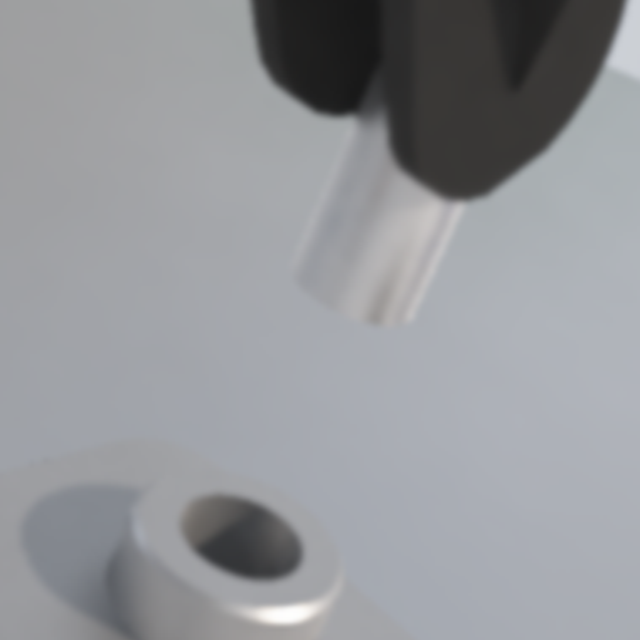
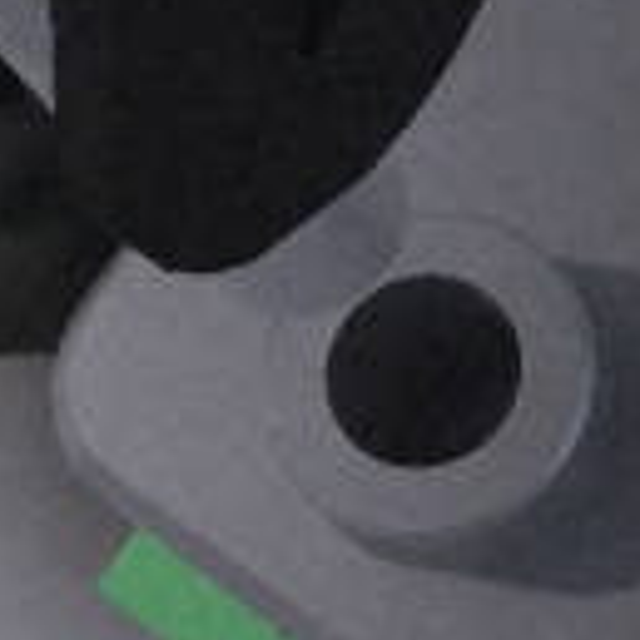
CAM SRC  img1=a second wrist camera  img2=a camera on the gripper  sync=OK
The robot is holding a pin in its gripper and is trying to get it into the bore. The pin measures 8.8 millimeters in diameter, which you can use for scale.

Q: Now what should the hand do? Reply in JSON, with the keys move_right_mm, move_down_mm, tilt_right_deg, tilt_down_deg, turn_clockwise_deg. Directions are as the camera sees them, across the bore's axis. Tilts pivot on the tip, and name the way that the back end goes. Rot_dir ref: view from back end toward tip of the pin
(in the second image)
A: {"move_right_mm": 0.0, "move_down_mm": 0.0, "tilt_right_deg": 0, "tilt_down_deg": 0, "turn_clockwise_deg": 0}
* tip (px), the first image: (352, 289)
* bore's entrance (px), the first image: (242, 536)
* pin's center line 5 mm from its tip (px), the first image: (381, 225)
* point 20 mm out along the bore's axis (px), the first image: (351, 291)
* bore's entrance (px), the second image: (422, 369)
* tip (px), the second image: (298, 210)
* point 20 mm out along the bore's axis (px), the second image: (300, 212)
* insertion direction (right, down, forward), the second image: [0.28, 0.43, 0.86]
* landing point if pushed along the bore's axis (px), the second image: (422, 369)
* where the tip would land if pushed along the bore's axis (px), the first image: (242, 536)
